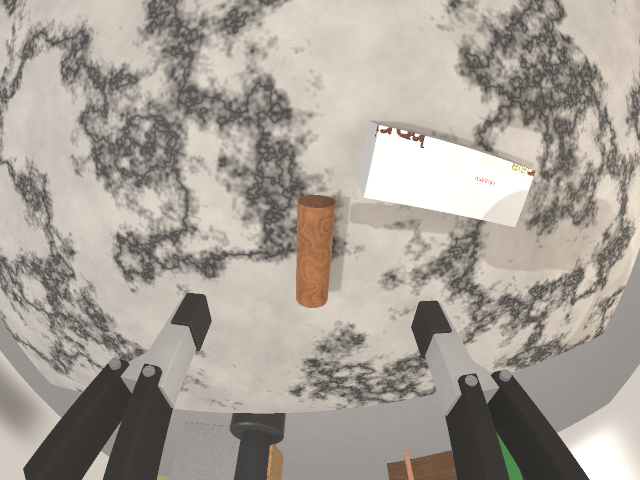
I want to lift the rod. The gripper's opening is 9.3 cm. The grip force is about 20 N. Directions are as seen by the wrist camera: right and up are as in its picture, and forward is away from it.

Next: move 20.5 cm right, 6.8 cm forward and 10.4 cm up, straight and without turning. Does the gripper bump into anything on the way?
Yes.

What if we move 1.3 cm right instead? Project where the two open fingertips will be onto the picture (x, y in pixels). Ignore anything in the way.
(236, 309) and (440, 313)

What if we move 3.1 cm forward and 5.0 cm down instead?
(234, 378) and (392, 382)
